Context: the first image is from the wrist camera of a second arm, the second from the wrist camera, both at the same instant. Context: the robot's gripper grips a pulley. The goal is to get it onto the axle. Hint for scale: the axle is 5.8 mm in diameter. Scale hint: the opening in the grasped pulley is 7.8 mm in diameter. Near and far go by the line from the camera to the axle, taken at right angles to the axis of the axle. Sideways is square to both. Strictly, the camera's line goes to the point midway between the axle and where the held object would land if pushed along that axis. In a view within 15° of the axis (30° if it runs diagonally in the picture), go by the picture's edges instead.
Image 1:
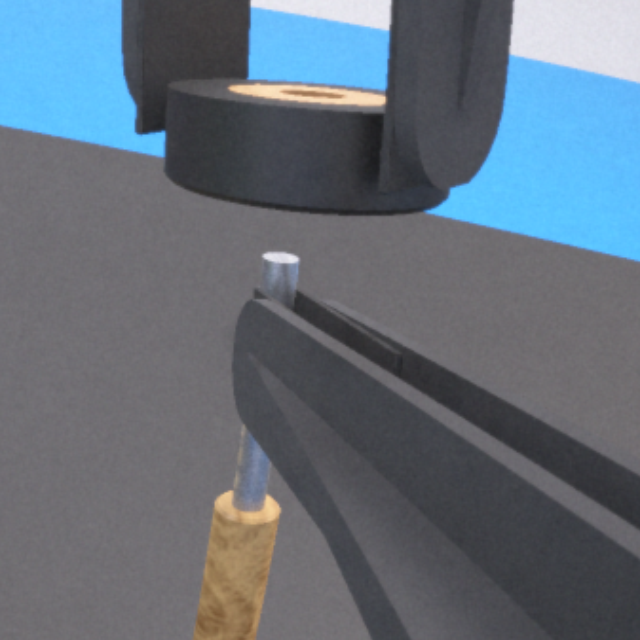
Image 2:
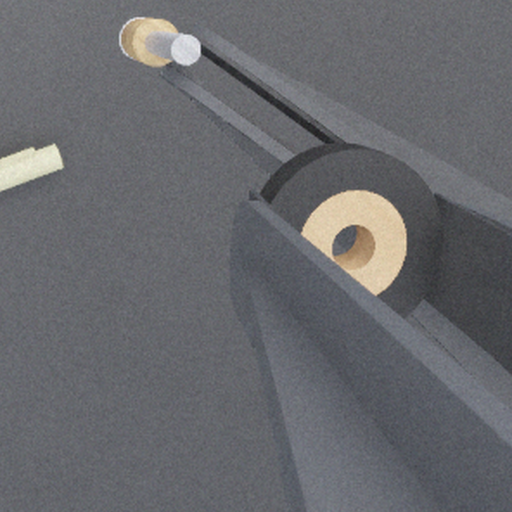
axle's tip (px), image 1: [281, 257]
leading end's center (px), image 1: [306, 185]
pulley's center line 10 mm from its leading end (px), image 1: [312, 98]
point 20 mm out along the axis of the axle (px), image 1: [293, 130]
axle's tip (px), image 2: [186, 49]
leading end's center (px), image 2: [336, 234]
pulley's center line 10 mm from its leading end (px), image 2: [352, 246]
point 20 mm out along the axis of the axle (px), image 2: [204, 54]
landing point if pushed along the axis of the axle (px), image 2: [305, 211]
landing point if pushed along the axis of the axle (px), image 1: [287, 351]
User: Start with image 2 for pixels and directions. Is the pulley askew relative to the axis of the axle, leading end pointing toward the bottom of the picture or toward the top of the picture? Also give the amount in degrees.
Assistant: down, 1°
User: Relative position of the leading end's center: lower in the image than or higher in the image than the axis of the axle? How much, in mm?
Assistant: lower, 31.7 mm
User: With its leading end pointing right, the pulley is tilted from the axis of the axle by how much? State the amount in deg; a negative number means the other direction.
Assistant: +2
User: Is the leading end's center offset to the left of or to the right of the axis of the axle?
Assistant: right
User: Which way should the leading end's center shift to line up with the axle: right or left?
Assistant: left
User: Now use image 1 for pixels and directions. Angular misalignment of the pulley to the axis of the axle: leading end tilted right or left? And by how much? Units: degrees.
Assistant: right, 1°
